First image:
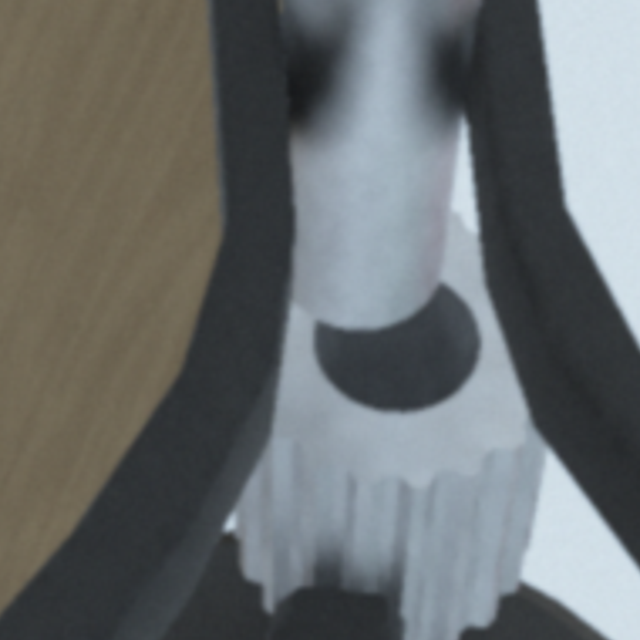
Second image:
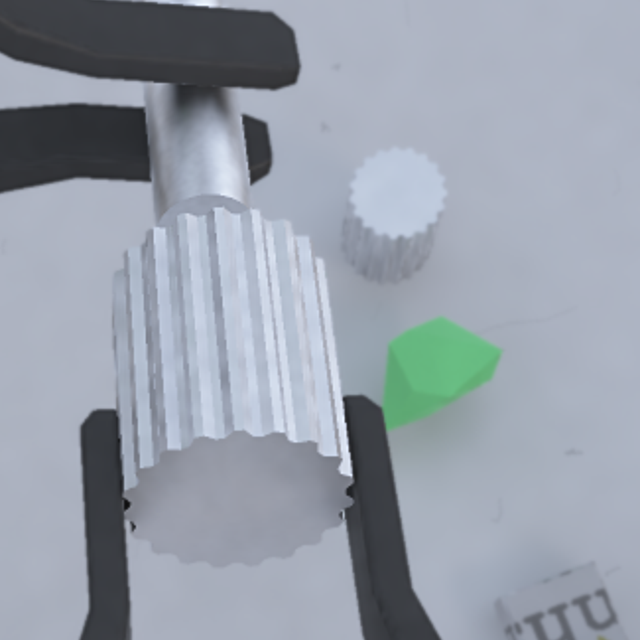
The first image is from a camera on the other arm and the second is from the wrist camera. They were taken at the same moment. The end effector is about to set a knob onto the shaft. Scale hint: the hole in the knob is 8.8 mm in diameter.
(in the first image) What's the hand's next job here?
Move the knob 2 mm left. Then guide it straight on.
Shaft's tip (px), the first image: [358, 255]
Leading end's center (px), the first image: [396, 340]
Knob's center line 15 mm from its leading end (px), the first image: [386, 475]
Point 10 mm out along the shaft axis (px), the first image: [349, 354]
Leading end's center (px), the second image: [218, 287]
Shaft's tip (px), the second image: [205, 231]
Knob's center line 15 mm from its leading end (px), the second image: [231, 434]
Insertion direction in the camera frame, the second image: [-0.06, -0.88, 0.47]
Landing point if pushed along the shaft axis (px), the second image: [209, 210]
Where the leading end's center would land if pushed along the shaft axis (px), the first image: [406, 255]

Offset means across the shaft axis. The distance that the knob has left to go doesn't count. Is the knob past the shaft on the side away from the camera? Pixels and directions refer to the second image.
No

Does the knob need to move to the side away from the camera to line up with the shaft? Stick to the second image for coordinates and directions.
Yes
